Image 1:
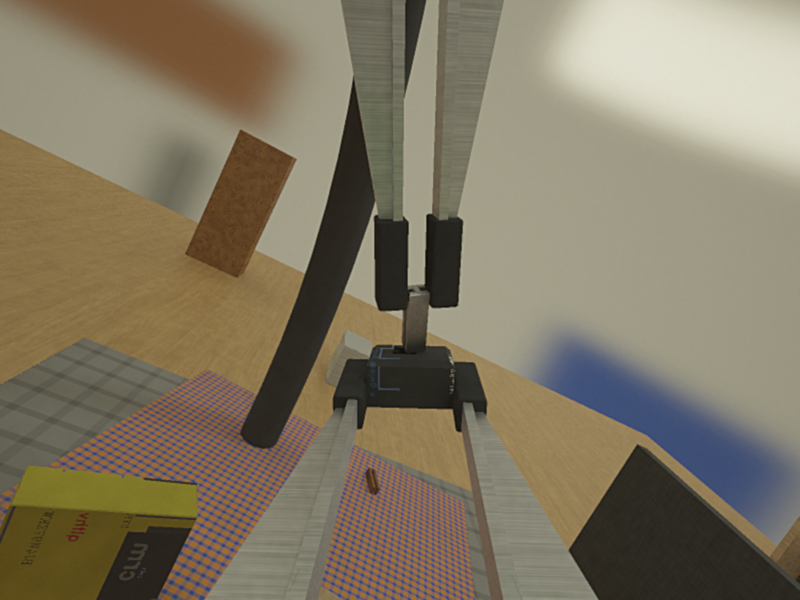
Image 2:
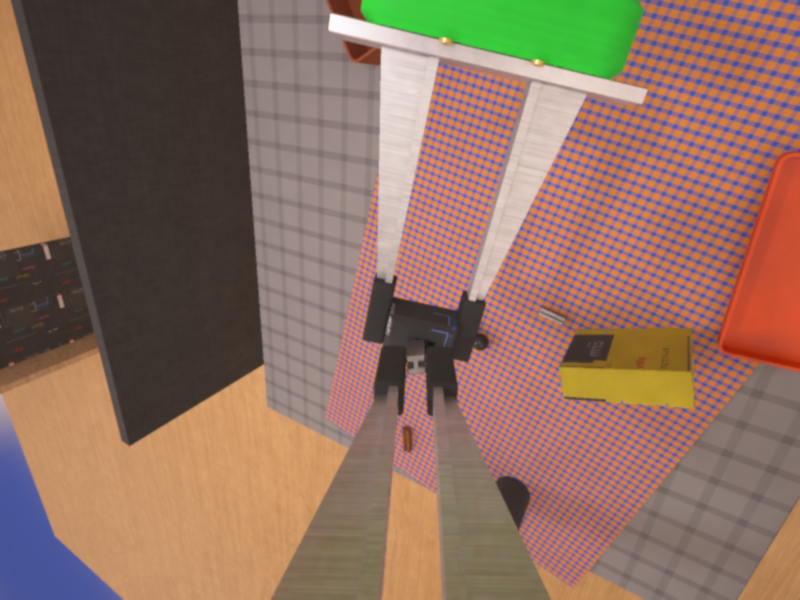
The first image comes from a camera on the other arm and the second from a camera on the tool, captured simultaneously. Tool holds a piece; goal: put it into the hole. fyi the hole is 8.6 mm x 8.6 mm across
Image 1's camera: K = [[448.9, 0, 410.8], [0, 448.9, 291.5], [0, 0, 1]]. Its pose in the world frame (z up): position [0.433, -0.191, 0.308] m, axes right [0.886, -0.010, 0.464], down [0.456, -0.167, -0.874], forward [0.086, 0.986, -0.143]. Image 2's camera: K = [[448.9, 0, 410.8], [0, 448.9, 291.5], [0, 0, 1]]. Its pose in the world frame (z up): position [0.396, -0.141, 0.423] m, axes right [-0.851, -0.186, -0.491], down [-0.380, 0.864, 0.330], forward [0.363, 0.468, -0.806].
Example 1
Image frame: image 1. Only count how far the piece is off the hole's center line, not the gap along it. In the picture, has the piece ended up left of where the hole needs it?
No
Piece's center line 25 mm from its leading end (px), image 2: (416,364)
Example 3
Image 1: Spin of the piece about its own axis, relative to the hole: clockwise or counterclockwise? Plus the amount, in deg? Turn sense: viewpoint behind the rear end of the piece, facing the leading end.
Counterclockwise, 18°
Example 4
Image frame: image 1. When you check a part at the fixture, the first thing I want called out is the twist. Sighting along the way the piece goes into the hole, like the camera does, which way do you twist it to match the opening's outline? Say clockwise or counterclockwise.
clockwise
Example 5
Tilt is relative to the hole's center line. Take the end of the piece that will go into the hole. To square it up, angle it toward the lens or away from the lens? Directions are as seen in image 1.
Toward the lens
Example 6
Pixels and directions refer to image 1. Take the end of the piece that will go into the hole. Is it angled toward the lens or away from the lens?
Away from the lens
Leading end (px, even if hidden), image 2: (416,347)
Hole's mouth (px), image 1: (404,350)
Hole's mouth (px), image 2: (423,348)
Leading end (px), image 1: (413,347)
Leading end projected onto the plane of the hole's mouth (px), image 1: (413,351)
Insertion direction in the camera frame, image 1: [-0.03, 0.99, 0.17]
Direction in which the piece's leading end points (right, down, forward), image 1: [-0.04, 0.87, 0.48]
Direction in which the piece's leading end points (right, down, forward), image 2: [0.02, -0.15, 0.99]
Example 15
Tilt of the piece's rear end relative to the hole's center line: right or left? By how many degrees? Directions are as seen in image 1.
Right, 1°
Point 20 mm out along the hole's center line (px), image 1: (405,299)
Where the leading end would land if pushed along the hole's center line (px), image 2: (416,345)
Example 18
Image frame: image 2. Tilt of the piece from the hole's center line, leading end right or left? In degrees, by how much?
Left, 1°
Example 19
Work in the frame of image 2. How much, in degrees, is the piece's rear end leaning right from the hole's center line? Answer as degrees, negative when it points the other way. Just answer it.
1
